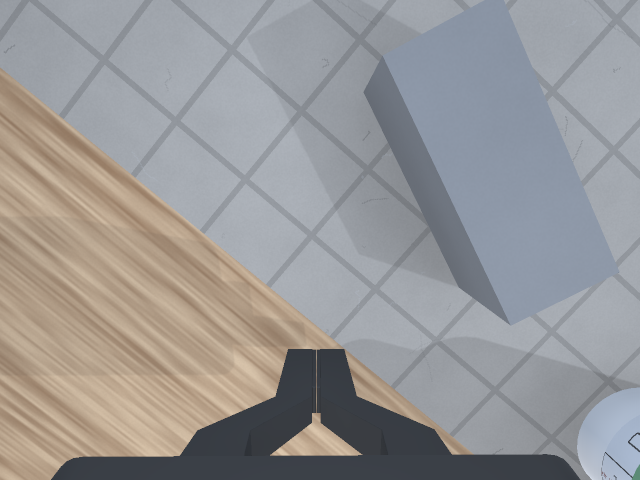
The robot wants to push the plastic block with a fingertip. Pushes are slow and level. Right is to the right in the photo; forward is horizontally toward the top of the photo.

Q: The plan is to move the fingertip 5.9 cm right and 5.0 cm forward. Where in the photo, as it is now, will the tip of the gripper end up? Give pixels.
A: (481, 225)

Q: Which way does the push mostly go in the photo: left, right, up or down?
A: right

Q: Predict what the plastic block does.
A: It slides, and turns counterclockwise by about 30° (seen from above).

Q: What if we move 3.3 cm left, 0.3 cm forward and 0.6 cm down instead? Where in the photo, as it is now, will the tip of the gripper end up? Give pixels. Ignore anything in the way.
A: (230, 346)
